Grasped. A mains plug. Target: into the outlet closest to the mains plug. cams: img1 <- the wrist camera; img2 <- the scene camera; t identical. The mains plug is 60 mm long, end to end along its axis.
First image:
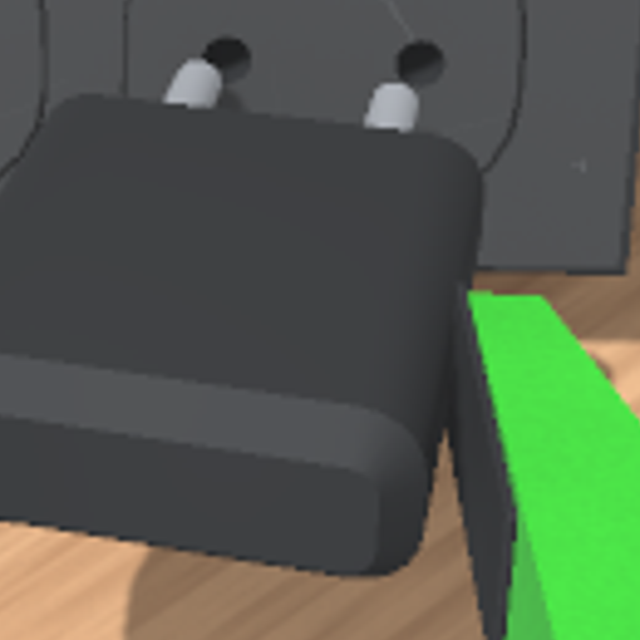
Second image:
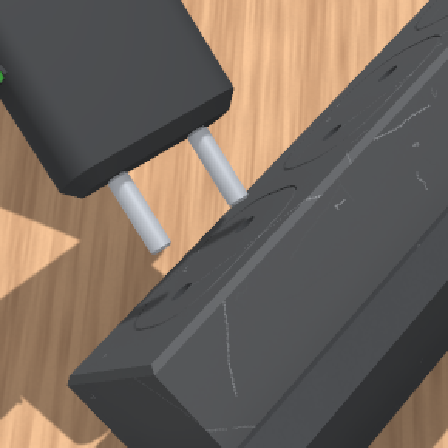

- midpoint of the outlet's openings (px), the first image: [323, 62]
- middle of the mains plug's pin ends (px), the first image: [297, 89]
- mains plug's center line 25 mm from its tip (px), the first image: [243, 223]
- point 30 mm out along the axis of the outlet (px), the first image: [345, 187]
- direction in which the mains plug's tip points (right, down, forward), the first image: [0.23, -0.39, 0.89]
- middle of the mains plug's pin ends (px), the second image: [201, 225]
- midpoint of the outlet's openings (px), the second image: [213, 257]
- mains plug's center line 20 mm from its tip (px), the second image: [145, 134]
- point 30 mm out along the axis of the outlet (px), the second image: [106, 135]
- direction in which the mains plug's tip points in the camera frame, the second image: [0.53, 0.84, 0.13]
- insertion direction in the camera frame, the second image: [0.64, 0.70, 0.31]
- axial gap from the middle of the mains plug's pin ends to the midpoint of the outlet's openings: 5.7 mm
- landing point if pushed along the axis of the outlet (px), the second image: [221, 248]
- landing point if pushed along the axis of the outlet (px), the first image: [294, 68]
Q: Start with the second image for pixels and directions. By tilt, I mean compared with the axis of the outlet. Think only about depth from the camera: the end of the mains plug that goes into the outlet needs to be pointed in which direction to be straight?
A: Away from the camera
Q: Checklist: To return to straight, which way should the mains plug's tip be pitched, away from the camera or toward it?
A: The tip should be pitched 11° away from the camera.
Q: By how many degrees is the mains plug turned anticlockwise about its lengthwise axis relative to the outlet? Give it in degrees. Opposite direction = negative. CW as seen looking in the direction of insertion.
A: 0
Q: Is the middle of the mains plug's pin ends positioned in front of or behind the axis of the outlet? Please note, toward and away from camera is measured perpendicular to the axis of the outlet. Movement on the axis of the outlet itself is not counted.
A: behind
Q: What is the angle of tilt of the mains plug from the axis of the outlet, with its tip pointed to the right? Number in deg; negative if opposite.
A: -9
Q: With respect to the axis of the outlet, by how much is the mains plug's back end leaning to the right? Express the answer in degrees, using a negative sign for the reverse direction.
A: +9
